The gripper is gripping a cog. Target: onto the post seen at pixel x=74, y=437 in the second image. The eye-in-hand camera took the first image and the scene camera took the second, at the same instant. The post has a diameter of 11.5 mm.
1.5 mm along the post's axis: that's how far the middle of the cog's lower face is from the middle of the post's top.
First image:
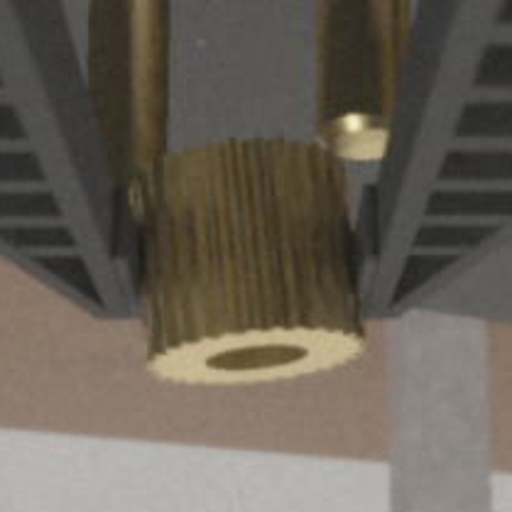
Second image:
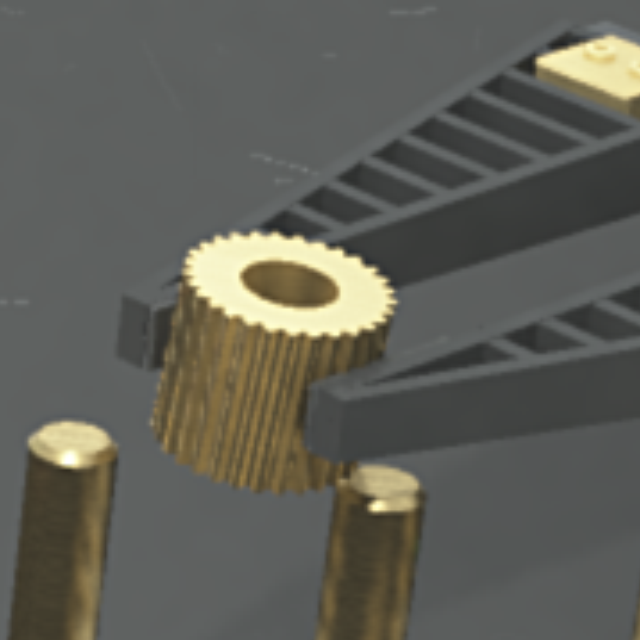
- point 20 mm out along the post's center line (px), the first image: [121, 354]

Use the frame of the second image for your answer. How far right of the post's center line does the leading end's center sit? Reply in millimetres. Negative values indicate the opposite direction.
23
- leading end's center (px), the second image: [255, 441]

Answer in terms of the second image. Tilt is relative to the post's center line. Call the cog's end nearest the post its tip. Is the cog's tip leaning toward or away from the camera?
It's leaning away from the camera.
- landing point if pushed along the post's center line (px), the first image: [237, 167]
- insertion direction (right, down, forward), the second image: [-0.03, 0.89, 0.45]
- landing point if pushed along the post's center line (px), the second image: [253, 451]
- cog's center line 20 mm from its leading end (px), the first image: [254, 333]
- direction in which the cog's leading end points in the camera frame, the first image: [-0.10, -0.97, 0.23]

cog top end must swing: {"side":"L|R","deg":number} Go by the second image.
{"side":"L","deg":4.3}

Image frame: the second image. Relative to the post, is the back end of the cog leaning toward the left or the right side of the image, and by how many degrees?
Toward the right side, 4.3 degrees
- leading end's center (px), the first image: [237, 179]
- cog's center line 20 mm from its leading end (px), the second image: [285, 305]
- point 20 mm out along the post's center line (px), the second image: [90, 295]
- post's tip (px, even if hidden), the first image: [124, 212]

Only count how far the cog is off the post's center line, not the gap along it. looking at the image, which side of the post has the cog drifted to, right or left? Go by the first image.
right

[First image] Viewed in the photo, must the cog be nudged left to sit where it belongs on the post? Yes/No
Yes

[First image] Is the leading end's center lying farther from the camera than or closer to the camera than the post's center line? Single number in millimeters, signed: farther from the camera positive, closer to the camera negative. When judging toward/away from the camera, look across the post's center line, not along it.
-17
